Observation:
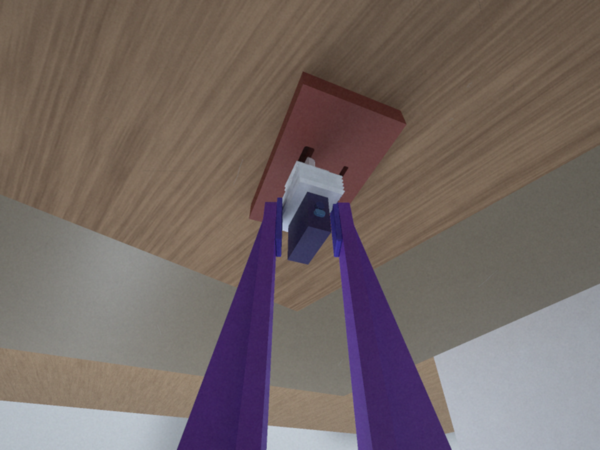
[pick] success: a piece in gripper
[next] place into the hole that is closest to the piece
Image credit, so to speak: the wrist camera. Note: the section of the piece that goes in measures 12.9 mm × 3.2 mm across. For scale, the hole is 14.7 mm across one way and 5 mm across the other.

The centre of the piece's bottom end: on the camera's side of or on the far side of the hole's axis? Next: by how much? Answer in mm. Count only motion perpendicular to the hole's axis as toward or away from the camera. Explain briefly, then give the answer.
Tip at (306, 165), hole at (304, 159)
Gap along the axis ≈ 2.0 mm
Pushed straight in, it lands at (305, 162)
Its miss has a component of 3.1 px away from the camera
Scale that way ≈ 1.75 px/mm
Offset = 3.1 / 1.75 = 1.8 mm
Final answer: far side, 1.8 mm

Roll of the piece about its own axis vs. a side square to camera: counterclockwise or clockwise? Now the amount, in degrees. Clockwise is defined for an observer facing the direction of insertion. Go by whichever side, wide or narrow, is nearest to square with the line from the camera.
clockwise, 24°

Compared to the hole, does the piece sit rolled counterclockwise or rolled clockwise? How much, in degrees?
0°

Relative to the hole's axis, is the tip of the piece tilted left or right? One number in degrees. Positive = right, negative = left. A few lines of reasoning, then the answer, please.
Tip at (306, 165)
30 mm back along its center line: (307, 211)
If it were straight, that would be at (307, 211)
The difference has a component of 0.1 px left
At about 2.48 px/mm, that's 0.1 / 2.48 = 0.0 mm
Its tail end leans asin(0.0 / 30) = 0° that way
Final answer: 0

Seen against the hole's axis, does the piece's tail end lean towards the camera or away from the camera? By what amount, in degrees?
0°

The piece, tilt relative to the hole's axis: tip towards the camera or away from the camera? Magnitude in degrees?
0°

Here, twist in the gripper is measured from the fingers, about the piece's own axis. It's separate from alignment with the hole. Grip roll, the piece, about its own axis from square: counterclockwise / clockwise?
clockwise
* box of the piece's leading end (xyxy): [300, 156, 312, 173]
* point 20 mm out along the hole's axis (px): (304, 188)
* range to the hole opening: 15.2 cm
